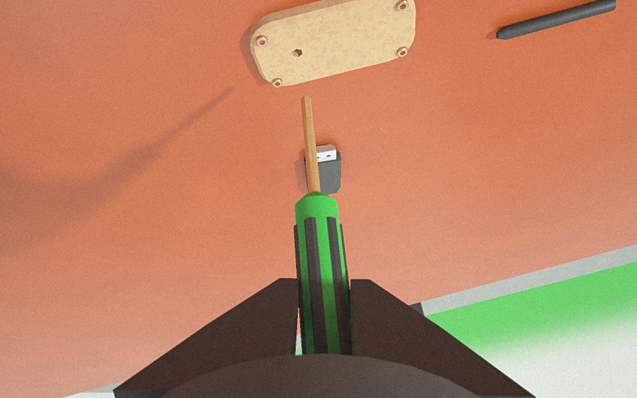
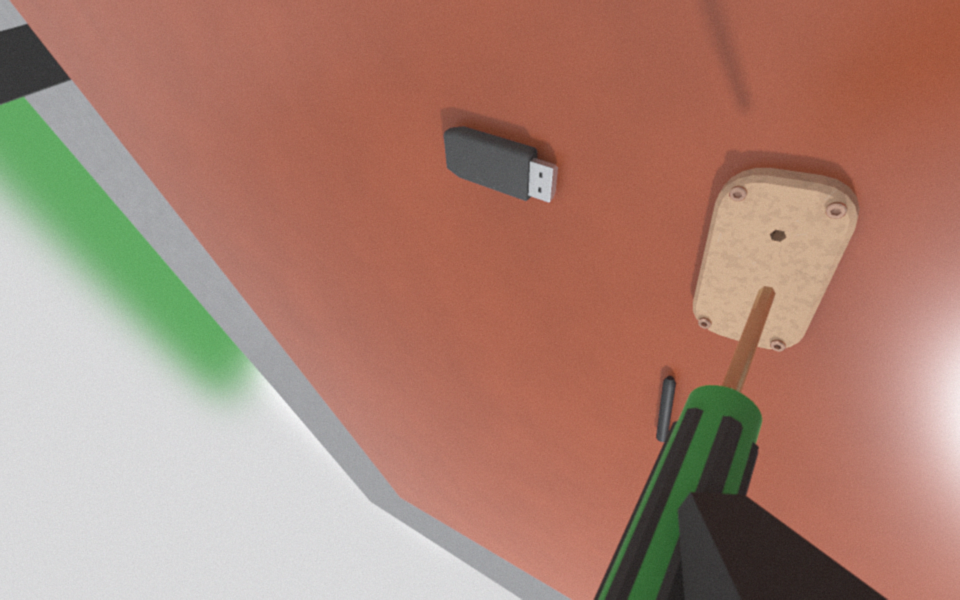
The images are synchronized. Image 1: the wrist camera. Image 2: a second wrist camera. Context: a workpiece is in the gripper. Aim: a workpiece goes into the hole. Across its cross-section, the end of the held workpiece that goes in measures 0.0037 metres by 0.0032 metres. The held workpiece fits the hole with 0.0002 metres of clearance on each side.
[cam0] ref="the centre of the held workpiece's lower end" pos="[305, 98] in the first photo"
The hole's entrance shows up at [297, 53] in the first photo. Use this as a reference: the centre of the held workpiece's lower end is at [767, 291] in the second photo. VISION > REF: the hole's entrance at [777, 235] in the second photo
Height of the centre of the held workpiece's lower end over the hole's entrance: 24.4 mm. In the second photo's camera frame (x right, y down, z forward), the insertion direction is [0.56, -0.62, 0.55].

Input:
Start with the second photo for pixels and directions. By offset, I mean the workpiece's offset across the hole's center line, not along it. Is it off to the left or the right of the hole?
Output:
right
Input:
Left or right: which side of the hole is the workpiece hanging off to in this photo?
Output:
right
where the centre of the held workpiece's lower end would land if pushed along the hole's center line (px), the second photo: [787, 237]
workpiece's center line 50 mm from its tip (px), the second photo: [712, 440]
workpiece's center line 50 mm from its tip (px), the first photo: [318, 228]
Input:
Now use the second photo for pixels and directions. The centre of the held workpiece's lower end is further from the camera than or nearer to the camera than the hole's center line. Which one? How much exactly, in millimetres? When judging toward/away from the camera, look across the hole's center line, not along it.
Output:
nearer, 0.1 mm
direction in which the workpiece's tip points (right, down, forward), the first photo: [-0.09, -0.89, 0.46]
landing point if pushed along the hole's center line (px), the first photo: [295, 48]
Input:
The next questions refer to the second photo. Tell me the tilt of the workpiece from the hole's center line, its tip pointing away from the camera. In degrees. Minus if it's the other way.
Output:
5
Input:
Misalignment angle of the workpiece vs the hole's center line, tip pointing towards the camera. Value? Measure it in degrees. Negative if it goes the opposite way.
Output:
-5
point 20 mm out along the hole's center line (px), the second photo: [761, 278]
